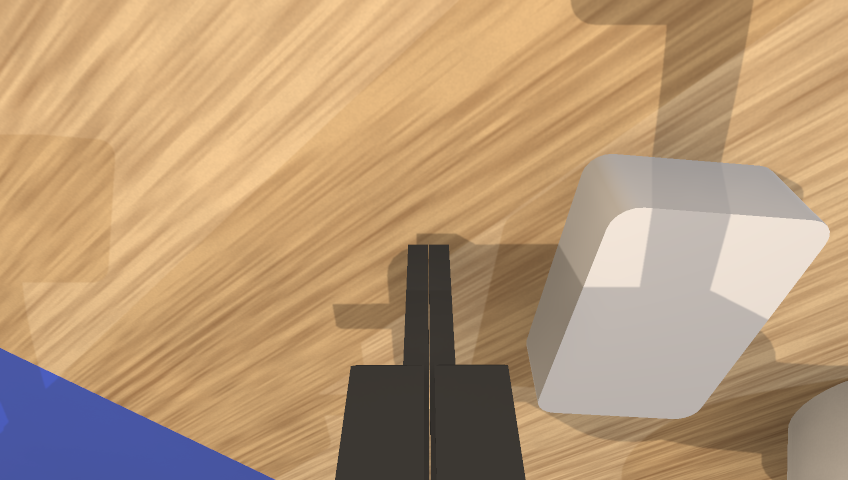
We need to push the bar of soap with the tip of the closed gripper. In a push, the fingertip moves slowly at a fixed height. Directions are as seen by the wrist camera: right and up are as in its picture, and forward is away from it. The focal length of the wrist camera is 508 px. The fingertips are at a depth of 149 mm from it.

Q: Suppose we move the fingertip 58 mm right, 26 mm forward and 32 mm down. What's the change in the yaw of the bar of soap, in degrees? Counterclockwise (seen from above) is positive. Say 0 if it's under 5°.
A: 33
